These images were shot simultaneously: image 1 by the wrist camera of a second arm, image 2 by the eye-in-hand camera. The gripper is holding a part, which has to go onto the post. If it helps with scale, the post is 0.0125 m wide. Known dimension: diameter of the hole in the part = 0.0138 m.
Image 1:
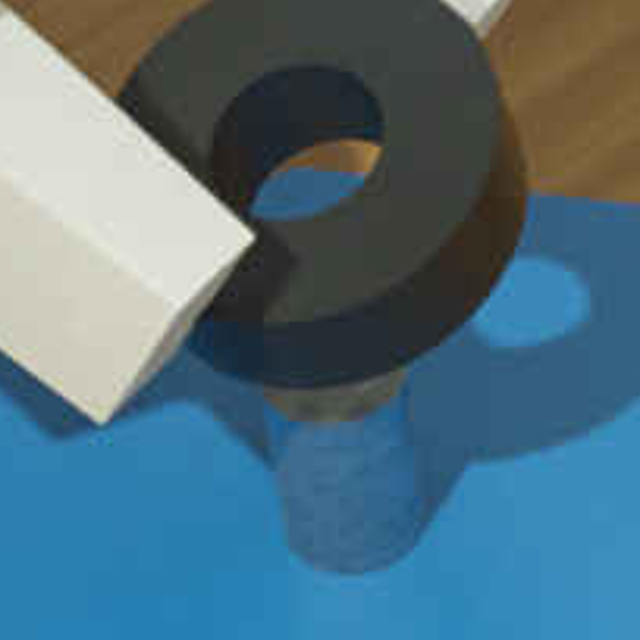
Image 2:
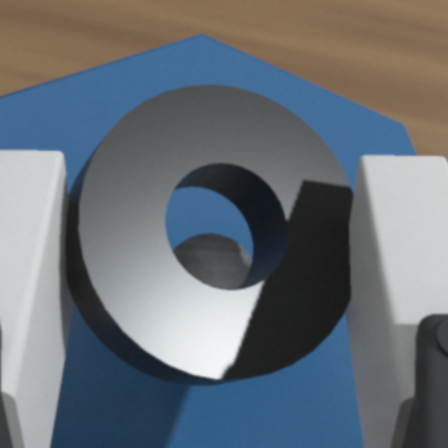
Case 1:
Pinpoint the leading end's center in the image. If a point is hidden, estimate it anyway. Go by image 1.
[332, 214]
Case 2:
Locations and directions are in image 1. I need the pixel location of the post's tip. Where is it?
[332, 373]
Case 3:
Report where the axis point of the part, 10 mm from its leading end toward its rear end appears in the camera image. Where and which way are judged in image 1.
[295, 140]
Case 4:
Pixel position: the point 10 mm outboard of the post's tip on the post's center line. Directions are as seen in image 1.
[318, 280]
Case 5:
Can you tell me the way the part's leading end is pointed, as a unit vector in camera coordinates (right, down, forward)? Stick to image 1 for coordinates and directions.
[0.21, 0.32, 0.92]
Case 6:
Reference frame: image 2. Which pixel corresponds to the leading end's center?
[197, 244]
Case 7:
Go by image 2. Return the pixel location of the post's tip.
[209, 279]
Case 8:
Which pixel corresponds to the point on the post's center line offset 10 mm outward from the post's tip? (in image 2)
[209, 265]
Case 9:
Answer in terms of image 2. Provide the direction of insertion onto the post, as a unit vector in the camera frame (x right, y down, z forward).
[-0.01, 0.29, 0.96]
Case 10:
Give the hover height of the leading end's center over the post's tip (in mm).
16.0
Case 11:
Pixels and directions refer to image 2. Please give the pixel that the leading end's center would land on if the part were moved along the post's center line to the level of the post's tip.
[198, 270]
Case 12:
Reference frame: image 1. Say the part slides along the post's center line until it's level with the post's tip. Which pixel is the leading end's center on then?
[353, 367]
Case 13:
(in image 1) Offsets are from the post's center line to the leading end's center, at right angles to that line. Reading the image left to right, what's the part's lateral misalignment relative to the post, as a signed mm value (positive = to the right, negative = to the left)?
+1.8 mm
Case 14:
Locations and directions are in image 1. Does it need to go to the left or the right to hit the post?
left
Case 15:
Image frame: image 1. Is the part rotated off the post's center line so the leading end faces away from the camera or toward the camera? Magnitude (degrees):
15° away
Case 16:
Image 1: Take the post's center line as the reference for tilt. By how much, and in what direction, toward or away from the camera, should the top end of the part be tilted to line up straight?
15° away from the camera
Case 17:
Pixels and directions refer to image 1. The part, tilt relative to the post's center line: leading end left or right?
Right
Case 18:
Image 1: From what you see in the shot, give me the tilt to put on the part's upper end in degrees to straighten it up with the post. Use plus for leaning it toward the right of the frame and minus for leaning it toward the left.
12°
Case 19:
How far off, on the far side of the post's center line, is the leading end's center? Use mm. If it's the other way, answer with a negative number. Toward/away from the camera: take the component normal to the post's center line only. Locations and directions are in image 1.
0.4
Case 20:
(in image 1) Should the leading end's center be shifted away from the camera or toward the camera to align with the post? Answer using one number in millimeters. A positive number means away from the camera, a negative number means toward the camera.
-0.4
